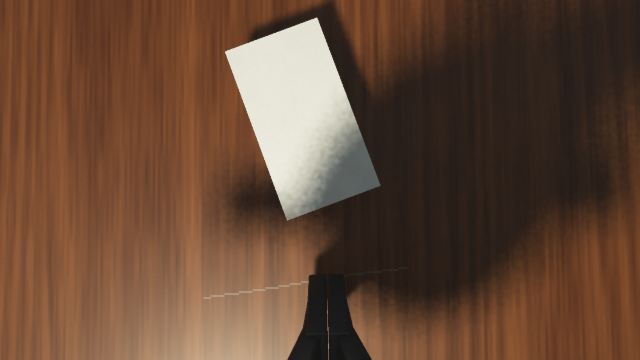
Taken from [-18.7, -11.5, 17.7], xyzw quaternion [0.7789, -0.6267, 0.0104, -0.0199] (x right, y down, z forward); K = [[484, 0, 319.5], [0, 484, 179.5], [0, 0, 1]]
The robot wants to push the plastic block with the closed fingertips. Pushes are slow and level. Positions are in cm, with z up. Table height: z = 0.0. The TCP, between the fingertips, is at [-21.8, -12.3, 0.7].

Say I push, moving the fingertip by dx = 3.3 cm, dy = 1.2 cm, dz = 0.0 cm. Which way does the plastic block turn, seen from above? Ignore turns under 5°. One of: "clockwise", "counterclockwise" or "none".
none

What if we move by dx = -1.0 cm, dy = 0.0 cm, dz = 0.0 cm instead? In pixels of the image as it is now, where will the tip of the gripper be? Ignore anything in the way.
[320, 321]

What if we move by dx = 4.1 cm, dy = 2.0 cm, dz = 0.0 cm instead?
[297, 163]
